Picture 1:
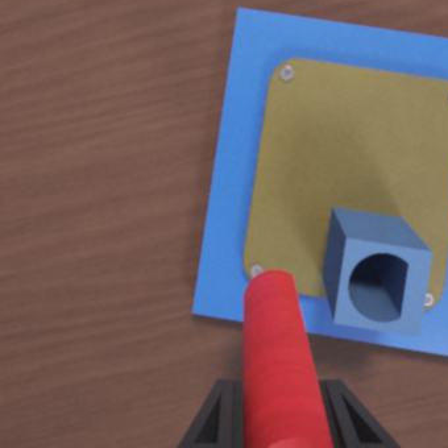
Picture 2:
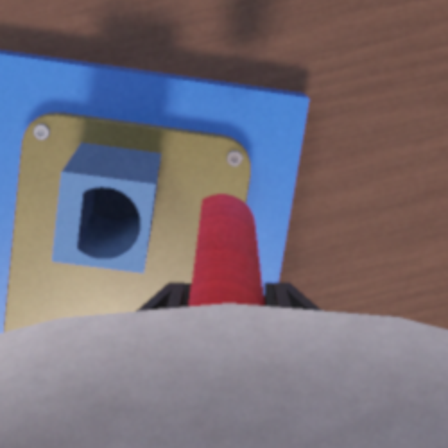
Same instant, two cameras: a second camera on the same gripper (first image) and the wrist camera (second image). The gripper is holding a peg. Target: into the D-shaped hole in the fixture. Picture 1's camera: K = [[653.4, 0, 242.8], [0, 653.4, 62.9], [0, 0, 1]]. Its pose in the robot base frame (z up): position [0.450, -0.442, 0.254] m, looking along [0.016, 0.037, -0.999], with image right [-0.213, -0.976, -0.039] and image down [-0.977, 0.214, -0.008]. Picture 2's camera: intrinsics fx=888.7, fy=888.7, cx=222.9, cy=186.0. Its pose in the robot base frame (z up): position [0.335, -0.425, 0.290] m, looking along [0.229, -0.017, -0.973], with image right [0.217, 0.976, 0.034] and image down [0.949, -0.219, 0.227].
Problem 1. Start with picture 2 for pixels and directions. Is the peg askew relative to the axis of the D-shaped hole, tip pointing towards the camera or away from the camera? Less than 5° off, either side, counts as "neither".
neither
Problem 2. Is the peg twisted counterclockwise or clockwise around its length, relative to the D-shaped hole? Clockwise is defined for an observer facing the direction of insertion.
Counterclockwise
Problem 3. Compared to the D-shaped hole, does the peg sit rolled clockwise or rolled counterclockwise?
Counterclockwise
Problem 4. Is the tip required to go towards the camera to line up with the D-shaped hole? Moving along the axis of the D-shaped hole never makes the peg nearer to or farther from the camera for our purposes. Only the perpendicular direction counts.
No
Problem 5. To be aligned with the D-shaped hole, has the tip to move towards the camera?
No
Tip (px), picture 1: (274, 301)
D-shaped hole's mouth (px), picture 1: (383, 287)
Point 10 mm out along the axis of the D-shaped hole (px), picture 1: (390, 301)
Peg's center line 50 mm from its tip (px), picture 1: (288, 404)
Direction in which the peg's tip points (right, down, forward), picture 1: [0.00, 0.00, 1.00]
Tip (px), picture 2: (221, 226)
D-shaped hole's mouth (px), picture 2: (103, 223)
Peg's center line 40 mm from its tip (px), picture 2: (220, 281)
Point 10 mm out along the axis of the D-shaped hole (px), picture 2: (99, 234)
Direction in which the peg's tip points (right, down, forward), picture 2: [0.01, -0.22, 0.98]
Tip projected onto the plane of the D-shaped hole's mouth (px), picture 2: (220, 217)
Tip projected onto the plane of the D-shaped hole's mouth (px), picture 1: (274, 290)
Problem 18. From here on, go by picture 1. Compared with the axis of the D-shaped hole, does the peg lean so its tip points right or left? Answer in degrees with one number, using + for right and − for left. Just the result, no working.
-2.1
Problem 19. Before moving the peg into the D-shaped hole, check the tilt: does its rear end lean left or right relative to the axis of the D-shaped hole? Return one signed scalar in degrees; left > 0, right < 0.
-2.1
